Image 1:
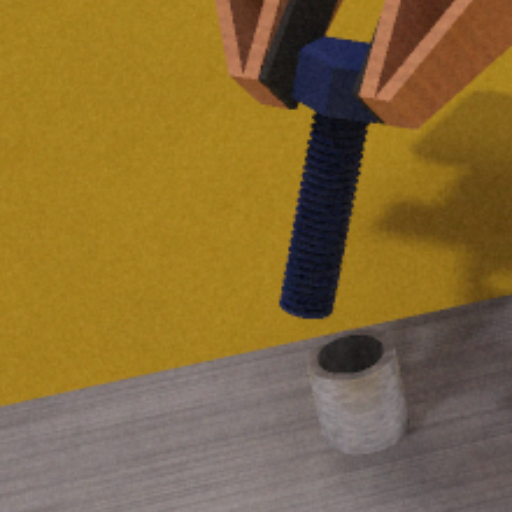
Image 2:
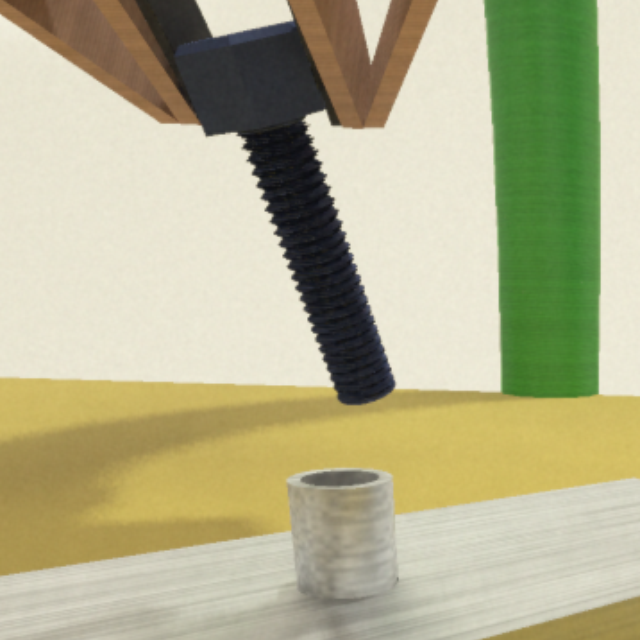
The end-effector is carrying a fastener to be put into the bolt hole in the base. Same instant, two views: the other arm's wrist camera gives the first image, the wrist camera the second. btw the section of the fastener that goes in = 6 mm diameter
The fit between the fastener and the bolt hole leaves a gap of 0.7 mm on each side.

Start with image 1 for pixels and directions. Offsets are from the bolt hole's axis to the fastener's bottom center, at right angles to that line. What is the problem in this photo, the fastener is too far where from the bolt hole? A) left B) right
A
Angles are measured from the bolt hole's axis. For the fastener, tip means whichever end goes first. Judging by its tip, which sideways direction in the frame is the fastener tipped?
Left
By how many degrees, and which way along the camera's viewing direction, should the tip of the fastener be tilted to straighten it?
8° away from the camera
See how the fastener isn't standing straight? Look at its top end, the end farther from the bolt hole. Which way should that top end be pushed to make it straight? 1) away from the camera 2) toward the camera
2
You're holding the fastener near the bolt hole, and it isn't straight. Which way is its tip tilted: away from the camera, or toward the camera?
toward
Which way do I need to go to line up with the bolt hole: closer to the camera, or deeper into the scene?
Deeper into the scene.
